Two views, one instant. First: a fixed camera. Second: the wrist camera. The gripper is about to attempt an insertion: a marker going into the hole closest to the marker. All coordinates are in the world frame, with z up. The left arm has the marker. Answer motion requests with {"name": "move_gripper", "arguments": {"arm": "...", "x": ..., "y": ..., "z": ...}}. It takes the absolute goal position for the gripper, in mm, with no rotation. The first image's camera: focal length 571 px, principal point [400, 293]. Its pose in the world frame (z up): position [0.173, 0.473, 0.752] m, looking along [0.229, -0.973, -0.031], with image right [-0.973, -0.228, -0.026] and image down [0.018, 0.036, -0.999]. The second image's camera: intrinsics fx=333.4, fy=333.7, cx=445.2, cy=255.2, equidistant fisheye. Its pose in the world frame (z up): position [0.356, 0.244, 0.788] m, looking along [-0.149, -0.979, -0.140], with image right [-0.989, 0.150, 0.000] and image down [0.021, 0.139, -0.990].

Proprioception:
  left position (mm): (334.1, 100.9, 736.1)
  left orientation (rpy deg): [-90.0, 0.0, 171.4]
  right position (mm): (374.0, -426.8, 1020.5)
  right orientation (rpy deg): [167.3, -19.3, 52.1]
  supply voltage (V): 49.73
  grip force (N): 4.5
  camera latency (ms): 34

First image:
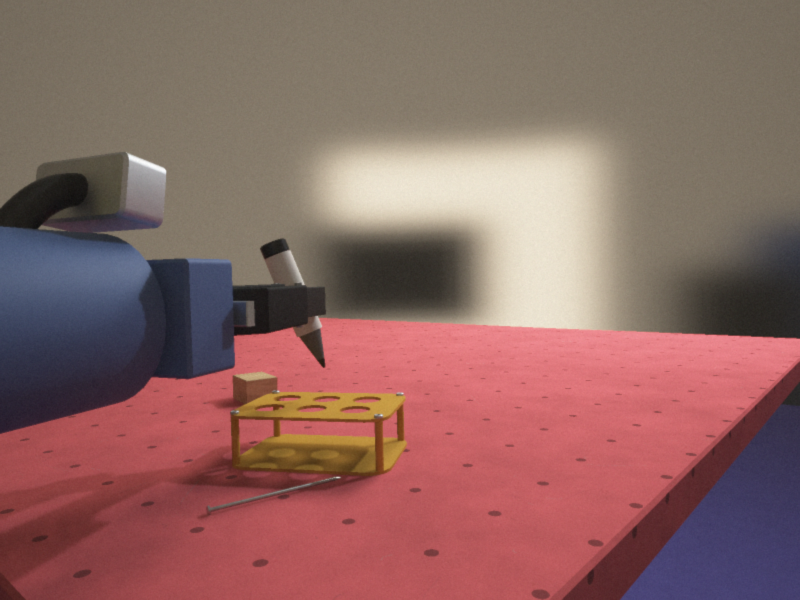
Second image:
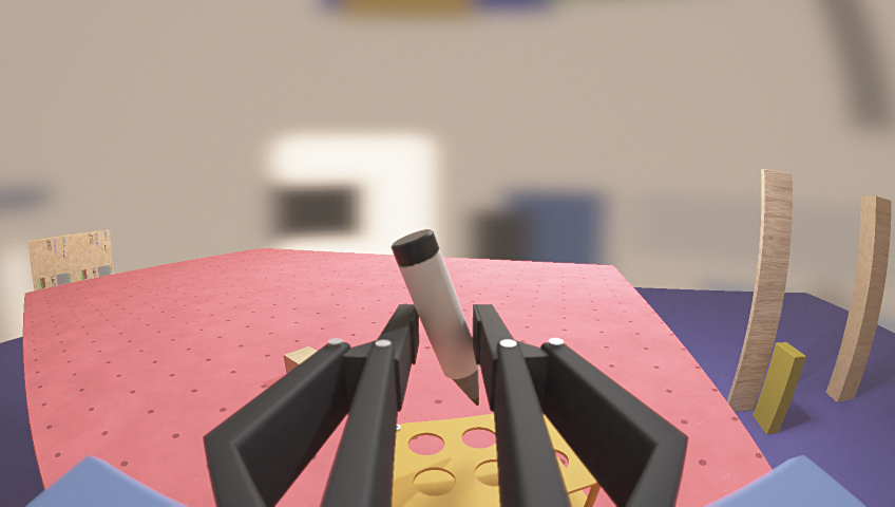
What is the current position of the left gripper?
(334.1, 100.9, 736.1)

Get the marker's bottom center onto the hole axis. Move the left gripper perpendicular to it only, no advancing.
{"name": "move_gripper", "arguments": {"arm": "left", "x": 332.6, "y": 102.8, "z": 736.1}}
